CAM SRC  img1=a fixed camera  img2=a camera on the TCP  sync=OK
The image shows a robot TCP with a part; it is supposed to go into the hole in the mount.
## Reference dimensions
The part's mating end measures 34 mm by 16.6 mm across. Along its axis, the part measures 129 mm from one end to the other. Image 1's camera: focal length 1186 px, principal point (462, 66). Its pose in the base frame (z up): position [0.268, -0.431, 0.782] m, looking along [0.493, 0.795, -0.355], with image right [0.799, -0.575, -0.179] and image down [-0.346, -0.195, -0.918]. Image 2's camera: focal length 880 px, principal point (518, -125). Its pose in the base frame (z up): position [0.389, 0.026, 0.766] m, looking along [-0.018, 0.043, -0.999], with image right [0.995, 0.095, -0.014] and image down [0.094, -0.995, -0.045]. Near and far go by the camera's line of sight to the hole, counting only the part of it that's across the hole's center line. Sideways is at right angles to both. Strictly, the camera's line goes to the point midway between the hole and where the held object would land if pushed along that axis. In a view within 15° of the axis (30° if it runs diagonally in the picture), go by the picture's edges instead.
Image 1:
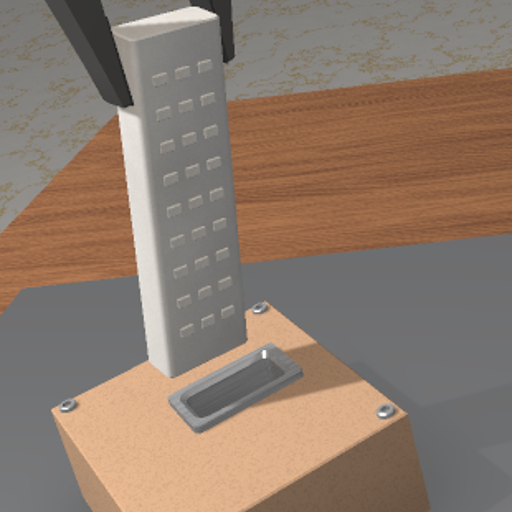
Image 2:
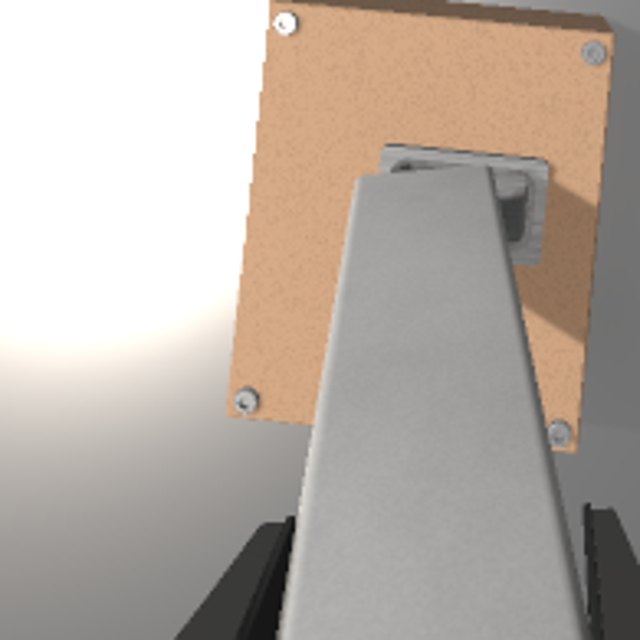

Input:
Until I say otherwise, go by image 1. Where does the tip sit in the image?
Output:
(199, 351)
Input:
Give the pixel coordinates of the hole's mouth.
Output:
(234, 383)
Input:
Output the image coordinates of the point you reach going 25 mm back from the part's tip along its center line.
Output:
(192, 293)
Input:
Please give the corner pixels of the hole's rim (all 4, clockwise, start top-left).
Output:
(182, 395), (265, 351), (286, 370), (201, 416)
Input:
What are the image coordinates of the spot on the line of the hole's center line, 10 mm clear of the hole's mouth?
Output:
(228, 360)
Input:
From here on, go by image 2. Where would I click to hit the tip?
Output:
(425, 201)
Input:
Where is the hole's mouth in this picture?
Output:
(460, 205)
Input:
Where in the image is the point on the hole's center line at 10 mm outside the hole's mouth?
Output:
(457, 218)
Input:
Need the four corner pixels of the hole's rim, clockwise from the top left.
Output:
(397, 164), (530, 178), (523, 246), (390, 233)
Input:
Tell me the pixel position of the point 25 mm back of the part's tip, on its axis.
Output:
(426, 251)
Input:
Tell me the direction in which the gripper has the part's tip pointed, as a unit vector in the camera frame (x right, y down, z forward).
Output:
[-0.11, -0.07, 0.99]
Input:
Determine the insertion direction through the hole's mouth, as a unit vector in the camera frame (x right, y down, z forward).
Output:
[0.01, 0.04, 1.00]
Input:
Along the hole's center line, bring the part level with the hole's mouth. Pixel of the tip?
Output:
(432, 181)
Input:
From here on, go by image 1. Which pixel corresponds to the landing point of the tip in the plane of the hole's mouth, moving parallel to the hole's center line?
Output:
(210, 387)
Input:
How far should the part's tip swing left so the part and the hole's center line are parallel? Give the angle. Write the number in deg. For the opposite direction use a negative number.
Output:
-9
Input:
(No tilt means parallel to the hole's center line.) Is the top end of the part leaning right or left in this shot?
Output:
Right.
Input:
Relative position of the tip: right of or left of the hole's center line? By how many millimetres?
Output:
9.0 mm left
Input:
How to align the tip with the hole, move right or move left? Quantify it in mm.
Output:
9.0 mm right
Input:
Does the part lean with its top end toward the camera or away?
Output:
toward
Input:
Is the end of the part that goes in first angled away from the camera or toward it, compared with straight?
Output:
away
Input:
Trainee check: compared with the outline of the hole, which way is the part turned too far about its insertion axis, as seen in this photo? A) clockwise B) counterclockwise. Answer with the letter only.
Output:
B
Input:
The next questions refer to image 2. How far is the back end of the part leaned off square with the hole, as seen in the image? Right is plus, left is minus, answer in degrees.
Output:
9°
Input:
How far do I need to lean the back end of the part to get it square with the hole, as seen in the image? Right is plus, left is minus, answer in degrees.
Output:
-9°
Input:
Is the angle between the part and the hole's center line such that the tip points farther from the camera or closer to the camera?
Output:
closer
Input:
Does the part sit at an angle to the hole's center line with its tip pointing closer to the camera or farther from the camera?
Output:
closer
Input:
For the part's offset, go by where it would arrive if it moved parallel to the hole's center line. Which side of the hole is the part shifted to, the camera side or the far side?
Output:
The camera side, 3.9 mm.
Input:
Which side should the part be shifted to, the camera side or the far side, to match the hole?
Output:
The far side, 3.9 mm.
